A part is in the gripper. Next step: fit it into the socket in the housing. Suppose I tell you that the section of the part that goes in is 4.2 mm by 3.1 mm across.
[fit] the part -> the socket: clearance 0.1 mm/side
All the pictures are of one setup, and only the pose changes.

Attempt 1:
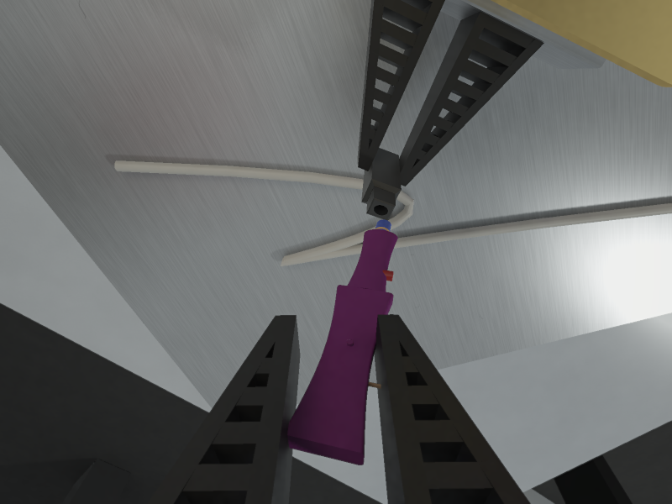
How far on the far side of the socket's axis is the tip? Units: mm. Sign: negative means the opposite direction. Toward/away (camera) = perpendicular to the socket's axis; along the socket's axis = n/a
0

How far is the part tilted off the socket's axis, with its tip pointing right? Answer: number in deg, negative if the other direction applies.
8

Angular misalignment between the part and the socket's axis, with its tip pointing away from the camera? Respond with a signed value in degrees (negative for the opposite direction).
3

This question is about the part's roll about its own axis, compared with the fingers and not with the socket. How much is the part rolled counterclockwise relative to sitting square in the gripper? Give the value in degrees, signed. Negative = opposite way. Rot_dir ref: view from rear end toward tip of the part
0

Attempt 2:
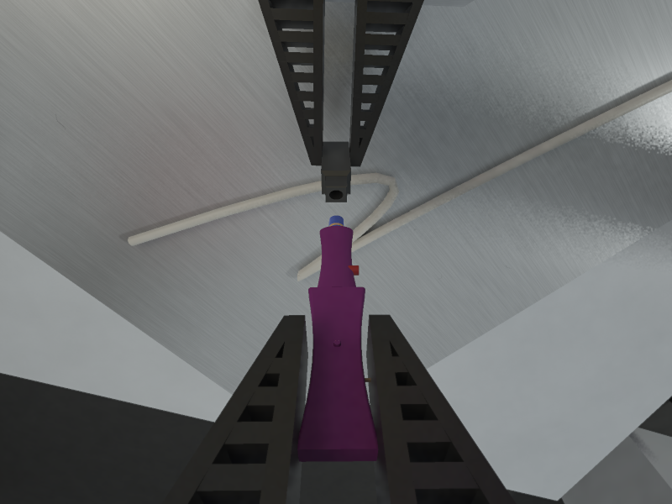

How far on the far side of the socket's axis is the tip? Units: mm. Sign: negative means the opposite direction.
0

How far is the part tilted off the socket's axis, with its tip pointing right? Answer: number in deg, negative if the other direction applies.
0

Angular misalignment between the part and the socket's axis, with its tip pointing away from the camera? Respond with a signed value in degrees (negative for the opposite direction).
0

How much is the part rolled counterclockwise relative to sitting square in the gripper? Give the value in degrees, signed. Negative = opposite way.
0

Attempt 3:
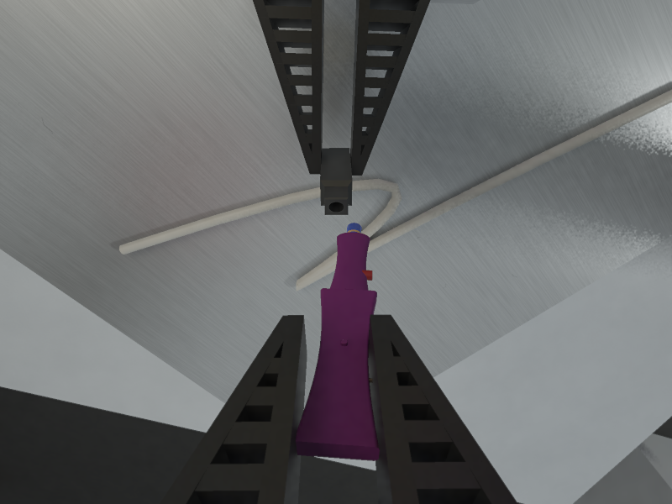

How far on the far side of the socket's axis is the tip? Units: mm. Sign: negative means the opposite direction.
4

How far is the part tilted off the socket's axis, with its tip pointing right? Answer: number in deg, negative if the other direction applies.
5

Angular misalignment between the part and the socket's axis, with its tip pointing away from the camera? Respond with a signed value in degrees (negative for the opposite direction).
3

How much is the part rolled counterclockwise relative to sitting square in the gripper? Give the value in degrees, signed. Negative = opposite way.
0

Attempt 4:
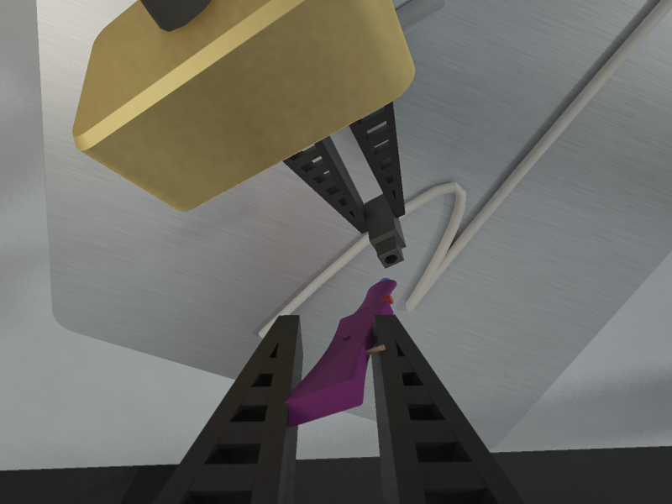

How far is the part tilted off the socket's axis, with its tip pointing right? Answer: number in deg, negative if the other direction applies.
9

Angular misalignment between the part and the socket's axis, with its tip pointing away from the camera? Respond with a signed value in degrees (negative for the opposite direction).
28

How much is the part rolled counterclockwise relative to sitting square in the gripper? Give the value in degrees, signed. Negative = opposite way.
27

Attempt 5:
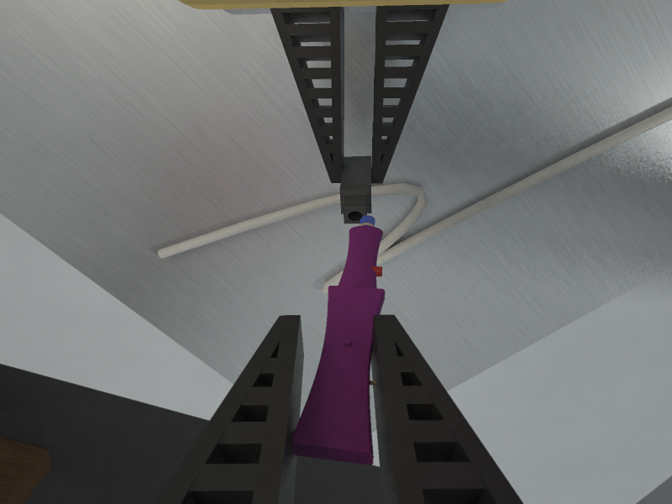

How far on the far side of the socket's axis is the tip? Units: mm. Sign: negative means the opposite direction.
-3

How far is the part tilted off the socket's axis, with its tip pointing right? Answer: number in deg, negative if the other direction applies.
5

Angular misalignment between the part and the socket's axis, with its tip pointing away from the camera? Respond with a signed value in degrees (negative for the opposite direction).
0

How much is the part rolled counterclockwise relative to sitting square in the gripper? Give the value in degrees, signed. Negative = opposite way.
2

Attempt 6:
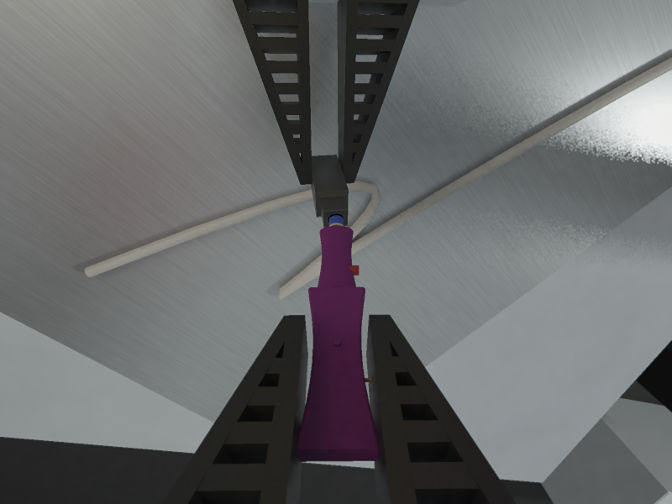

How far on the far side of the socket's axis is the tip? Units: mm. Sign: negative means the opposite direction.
0

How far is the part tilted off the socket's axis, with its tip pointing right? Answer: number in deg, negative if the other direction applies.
7

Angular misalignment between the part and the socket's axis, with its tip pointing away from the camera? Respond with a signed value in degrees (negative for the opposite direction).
2

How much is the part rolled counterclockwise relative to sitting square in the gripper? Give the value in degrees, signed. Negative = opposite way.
0

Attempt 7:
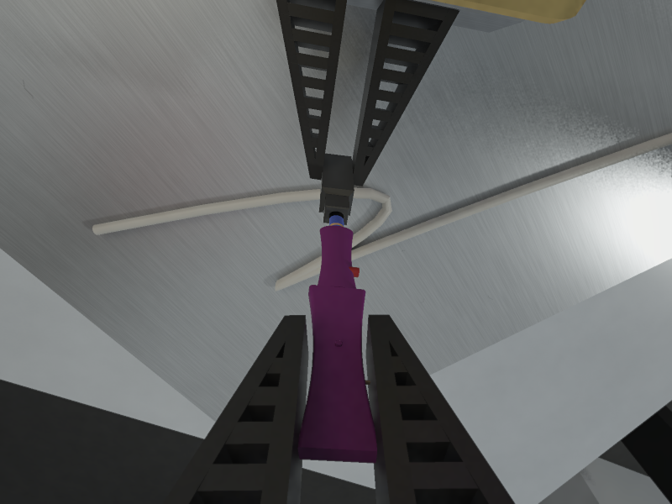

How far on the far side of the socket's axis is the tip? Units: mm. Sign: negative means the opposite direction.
0

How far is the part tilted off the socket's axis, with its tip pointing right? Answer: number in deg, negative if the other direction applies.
0

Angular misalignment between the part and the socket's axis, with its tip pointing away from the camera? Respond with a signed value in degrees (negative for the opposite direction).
0

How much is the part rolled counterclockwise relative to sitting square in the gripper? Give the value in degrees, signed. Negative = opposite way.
-8

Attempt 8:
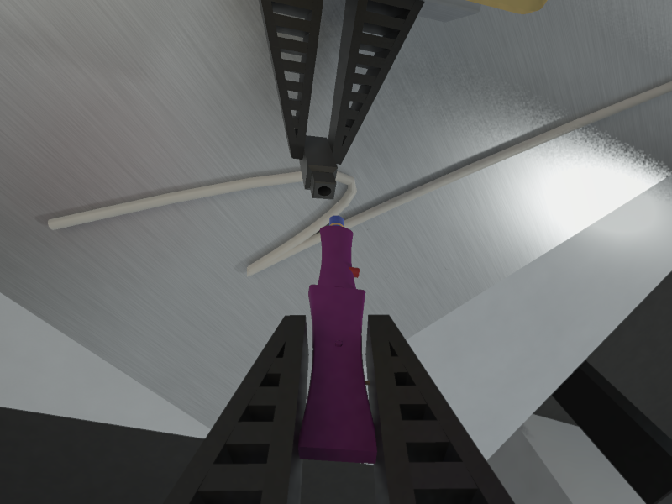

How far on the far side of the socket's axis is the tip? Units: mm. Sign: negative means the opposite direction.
2

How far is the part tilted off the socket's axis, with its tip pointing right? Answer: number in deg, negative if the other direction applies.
8

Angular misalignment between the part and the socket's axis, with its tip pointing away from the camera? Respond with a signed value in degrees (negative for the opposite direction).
3

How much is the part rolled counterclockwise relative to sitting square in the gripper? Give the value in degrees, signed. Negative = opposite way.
-9
